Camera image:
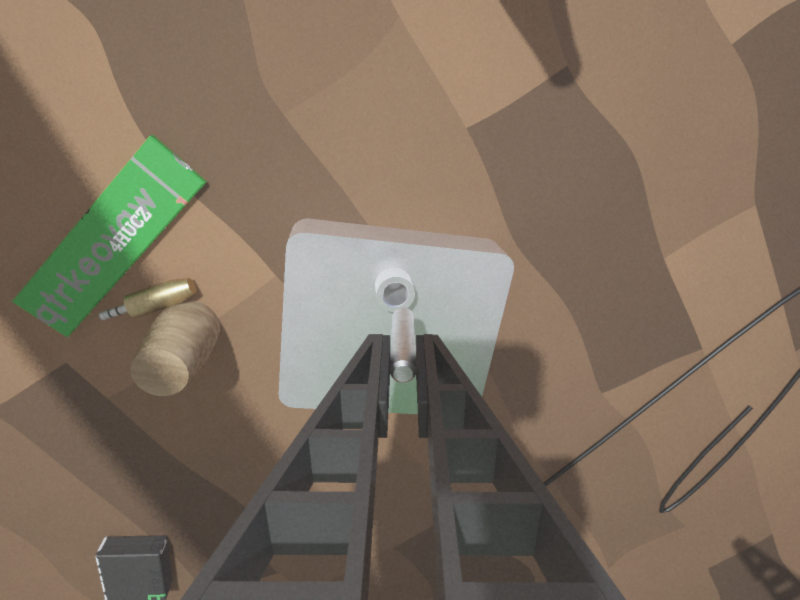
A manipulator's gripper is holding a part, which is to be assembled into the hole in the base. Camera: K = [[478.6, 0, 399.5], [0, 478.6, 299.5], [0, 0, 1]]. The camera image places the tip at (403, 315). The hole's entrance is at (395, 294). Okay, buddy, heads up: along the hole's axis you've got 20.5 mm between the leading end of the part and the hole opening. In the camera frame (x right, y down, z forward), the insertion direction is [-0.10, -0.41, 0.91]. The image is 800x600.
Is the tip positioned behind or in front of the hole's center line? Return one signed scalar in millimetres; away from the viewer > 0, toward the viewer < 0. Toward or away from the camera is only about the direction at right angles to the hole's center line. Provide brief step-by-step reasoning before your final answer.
Tip at (403, 315), hole at (395, 294)
Gap along the axis ≈ 20.5 mm
Pushed straight in, it lands at (397, 292)
Its miss has a component of 2.3 px toward the viewer
Scale that way ≈ 2.41 px/mm
Offset = 2.3 / 2.41 = 1.0 mm
Answer: -1.0

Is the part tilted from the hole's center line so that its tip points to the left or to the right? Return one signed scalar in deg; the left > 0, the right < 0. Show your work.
Tip at (403, 315)
30 mm back along its center line: (403, 363)
If it were straight, that would be at (414, 362)
The difference has a component of 11.5 px to the left
At about 3.54 px/mm, that's 11.5 / 3.54 = 3.2 mm
Its back end leans asin(3.2 / 30) = 6° that way, so its tip points to the right
Answer: -6

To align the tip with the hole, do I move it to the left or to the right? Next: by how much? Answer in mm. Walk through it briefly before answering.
Tip at (403, 315), hole at (395, 294)
Gap along the axis ≈ 20.5 mm
Pushed straight in, it lands at (397, 292)
Its miss has a component of 2.0 px to the right
Scale that way ≈ 2.64 px/mm
Offset = 2.0 / 2.64 = 0.8 mm
Answer: left, 0.8 mm

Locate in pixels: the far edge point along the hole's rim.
(398, 305)

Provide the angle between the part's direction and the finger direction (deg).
0°

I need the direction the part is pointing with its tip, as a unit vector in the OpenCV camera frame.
[0.01, -0.42, 0.91]

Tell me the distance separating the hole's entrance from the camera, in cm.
18.1 cm

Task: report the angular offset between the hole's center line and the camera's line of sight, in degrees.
24°
